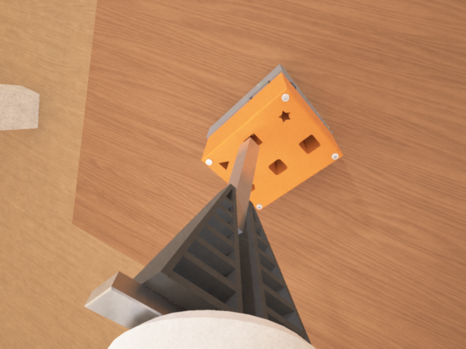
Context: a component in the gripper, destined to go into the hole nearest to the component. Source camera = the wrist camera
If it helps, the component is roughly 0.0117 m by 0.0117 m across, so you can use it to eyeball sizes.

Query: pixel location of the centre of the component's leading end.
(249, 145)

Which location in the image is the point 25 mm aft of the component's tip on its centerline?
(245, 163)

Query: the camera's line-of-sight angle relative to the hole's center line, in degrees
26

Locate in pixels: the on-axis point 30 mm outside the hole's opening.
(252, 159)

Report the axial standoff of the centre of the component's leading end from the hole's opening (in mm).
11.7

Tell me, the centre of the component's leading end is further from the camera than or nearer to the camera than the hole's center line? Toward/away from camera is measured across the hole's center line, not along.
Nearer

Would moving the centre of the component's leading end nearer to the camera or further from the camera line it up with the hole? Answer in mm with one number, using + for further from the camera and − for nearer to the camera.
2.3

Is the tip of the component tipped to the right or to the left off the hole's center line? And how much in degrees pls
7 degrees right

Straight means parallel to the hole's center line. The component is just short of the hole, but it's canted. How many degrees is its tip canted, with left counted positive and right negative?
-7°

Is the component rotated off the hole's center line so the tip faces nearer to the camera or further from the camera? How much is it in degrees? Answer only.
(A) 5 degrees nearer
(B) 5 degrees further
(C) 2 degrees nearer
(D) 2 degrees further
A

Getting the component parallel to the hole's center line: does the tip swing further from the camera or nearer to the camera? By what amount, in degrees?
5 degrees further

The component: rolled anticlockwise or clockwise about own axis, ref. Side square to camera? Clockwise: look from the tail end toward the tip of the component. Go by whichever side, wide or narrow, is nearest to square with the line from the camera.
Clockwise

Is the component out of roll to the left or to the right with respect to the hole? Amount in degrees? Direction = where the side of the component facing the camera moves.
0 degrees
